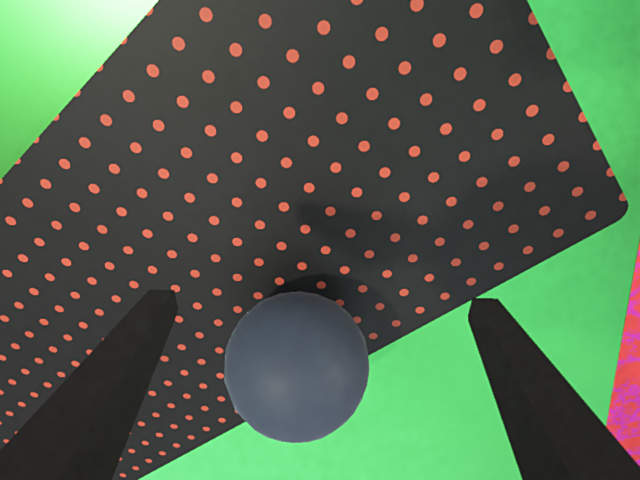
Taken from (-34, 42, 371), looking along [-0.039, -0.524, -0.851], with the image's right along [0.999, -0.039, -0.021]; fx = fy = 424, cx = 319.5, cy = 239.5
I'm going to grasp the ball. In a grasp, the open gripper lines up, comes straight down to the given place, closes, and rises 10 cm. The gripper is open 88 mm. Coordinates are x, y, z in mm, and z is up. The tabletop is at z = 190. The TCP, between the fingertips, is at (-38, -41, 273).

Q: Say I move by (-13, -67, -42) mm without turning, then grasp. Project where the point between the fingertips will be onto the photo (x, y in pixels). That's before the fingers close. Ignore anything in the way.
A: (302, 356)

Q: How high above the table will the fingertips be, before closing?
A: 41 mm

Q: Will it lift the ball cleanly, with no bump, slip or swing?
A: Yes

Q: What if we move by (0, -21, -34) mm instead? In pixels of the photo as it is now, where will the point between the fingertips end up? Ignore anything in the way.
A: (325, 288)

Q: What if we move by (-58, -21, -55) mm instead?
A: (194, 261)

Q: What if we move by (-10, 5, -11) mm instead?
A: (291, 269)

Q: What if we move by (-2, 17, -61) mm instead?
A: (317, 171)

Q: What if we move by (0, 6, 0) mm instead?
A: (321, 286)

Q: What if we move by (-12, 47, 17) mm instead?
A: (258, 184)

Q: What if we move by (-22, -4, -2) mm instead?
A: (252, 309)

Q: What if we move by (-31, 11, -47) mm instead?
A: (241, 202)
